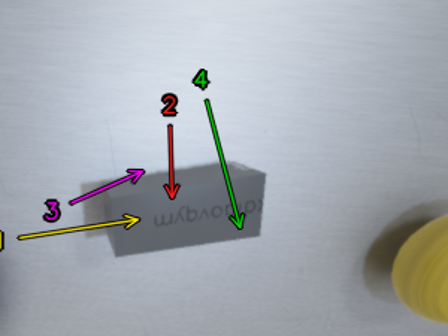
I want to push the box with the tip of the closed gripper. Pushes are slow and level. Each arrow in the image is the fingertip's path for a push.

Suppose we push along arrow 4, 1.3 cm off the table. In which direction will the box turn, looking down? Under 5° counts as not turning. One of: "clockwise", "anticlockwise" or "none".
clockwise
